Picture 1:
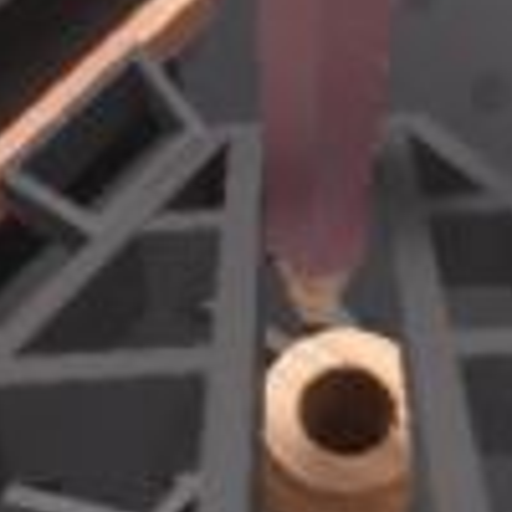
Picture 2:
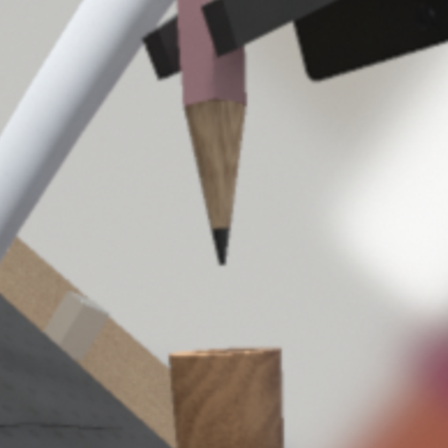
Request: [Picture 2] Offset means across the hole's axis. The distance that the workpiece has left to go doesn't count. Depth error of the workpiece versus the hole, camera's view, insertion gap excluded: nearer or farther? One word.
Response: nearer

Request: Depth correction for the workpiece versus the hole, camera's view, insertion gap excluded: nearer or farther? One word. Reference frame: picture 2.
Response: farther
